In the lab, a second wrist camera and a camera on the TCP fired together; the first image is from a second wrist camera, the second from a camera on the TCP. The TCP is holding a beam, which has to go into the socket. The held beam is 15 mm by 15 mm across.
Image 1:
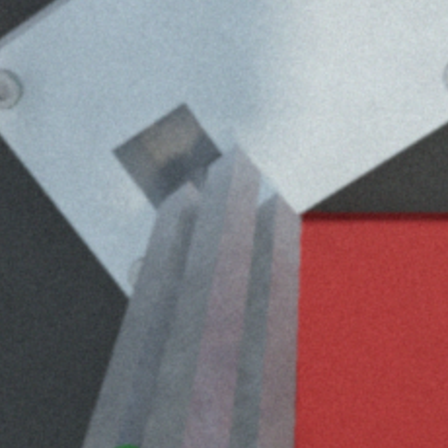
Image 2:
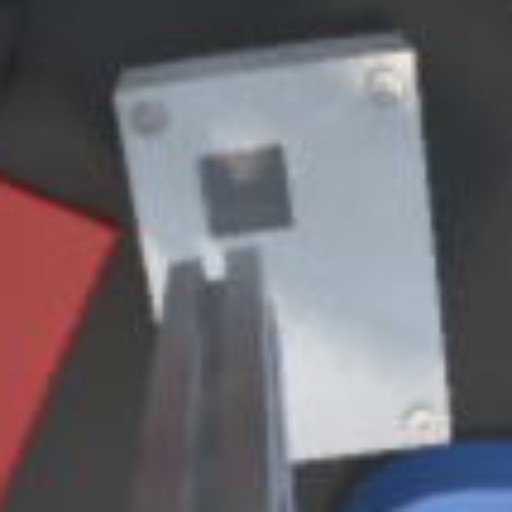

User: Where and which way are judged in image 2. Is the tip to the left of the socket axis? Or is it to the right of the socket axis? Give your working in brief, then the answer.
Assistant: Tip at (224, 297), socket at (245, 192)
Gap along the axis ≈ 25.9 mm
Pushed straight in, it lands at (225, 247)
Its miss has a component of 18.8 px left
Scale that way ≈ 5.61 px/mm
Offset = 18.8 / 5.61 = 3.4 mm
Answer: left
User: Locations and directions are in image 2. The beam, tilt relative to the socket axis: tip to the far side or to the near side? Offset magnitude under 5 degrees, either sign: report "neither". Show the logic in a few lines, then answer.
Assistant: Tip at (224, 297)
50 mm back along its center line: (220, 421)
If it were straight, that would be at (220, 431)
The difference has a component of 9.9 px to the near side
At about 7.01 px/mm, that's 9.9 / 7.01 = 1.4 mm
Its tail end leans asin(1.4 / 50) = 2° that way, so its tip points to the far side
Answer: neither
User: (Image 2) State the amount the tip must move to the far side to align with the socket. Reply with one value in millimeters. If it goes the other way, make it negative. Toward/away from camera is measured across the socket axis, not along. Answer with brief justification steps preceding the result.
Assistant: Image 2: tip at (224, 297), socket at (245, 192)
Image 1: tip at (231, 210), socket at (174, 162)
Let g be the gap along the axis, d the offset away from image 2's camera, and s the offset to the right in image 2
s ≈ -3.3 mm
In image 2 it looks 16.9 mm out along the axis: 0.27 g + 0.96 d + 0.02 s = 16.9
In image 1 it looks 4.8 mm out along the axis: 0.33 g - 0.61 d - 0.72 s = 4.8
Solving: g = 26.3 mm, d = 10.3 mm
Answer: -10.3
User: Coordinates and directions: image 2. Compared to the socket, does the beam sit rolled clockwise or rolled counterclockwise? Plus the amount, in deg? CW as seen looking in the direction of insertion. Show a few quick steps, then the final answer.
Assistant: Across its tip, its midline runs from (179, 307) to (269, 287)
Matched to the socket, that would run from (179, 303) to (270, 290)
So it's rolled about 5° counterclockwise
Answer: counterclockwise, 5 degrees
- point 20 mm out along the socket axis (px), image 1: (163, 204)
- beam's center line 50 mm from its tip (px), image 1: (202, 374)
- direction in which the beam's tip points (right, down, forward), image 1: [0.04, -0.37, 0.93]
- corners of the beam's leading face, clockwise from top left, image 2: (168, 264), (259, 243), (279, 329), (191, 349)
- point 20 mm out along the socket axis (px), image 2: (245, 225)
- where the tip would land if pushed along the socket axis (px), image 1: (236, 155)
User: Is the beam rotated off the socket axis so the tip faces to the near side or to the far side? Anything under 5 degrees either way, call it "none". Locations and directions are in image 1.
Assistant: none
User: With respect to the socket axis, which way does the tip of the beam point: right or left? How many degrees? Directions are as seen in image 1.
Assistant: right, 1 degree
